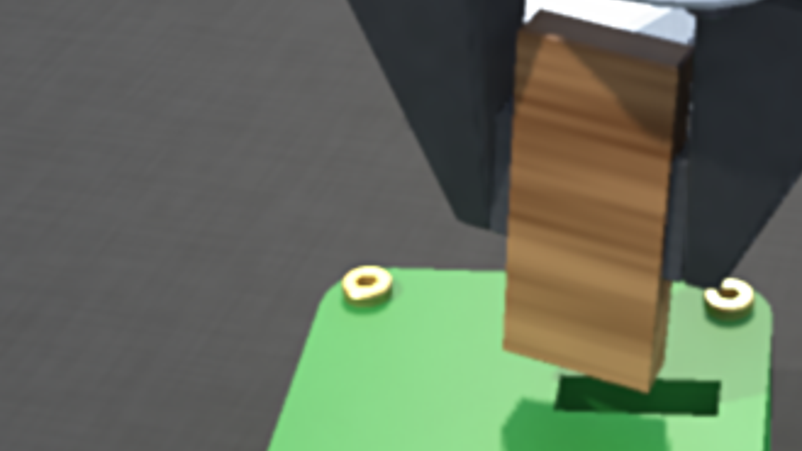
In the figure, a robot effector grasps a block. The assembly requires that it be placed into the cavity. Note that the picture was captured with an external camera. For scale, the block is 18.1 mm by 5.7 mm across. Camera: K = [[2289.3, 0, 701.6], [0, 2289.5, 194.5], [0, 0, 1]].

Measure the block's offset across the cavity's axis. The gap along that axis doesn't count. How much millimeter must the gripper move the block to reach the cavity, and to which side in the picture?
6.3 mm to the right

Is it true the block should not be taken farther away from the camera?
Yes

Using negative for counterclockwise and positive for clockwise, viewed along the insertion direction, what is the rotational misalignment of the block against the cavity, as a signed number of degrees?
+15°

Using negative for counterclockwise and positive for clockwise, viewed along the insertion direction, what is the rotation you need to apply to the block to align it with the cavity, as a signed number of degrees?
-15°

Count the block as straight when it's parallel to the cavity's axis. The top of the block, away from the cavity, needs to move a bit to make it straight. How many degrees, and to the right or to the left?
5° to the left

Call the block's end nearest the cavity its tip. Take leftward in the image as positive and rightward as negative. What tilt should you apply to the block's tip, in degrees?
-5°
